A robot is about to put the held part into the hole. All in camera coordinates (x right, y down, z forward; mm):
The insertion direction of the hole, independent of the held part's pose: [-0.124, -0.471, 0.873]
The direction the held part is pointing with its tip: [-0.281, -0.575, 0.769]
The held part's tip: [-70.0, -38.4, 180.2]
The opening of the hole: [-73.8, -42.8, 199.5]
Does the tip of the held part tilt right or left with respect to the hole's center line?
left
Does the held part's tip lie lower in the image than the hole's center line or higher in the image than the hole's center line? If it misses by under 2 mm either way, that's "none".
higher
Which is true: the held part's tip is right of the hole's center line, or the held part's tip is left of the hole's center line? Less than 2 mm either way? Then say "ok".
ok
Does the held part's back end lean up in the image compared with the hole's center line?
no
